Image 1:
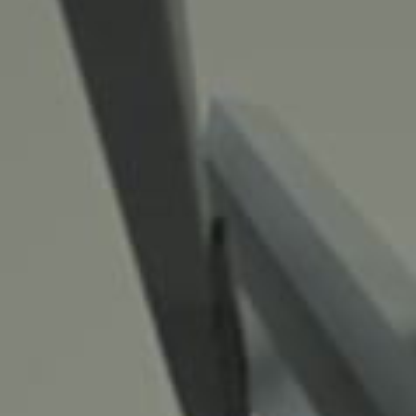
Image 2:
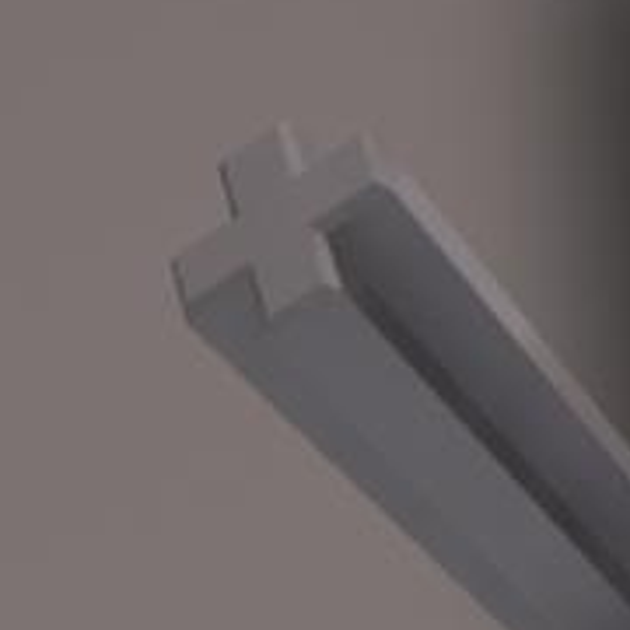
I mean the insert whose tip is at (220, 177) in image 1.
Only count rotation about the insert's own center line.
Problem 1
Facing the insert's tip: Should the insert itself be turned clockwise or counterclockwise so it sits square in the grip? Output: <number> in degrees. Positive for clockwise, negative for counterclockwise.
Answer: 16
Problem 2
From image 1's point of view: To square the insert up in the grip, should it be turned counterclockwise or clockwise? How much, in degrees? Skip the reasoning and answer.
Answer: 16° counterclockwise
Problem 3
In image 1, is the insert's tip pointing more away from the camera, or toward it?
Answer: Away
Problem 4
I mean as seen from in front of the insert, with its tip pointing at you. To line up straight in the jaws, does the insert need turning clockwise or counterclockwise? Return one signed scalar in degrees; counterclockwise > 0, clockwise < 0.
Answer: -16
